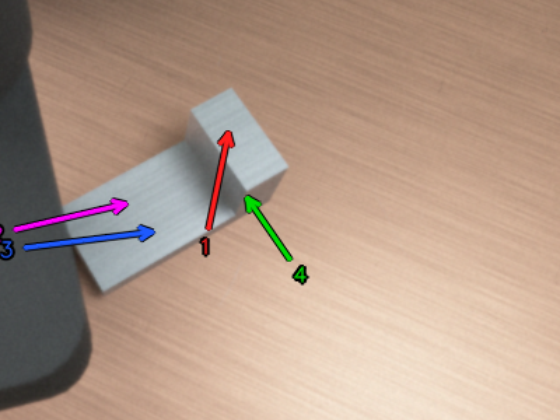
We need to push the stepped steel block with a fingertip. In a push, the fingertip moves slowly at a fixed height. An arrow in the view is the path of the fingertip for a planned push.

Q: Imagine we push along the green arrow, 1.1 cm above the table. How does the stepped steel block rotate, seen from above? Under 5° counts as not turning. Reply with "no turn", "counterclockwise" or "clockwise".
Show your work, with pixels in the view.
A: The push goes from [289, 258] to [247, 198].
In the view, it goes mostly up.
The center of mass is at [190, 186].
The push's line passes right of the center of mass.
Pushing up, right of the center of mass, turns it counterclockwise.
Answer: counterclockwise
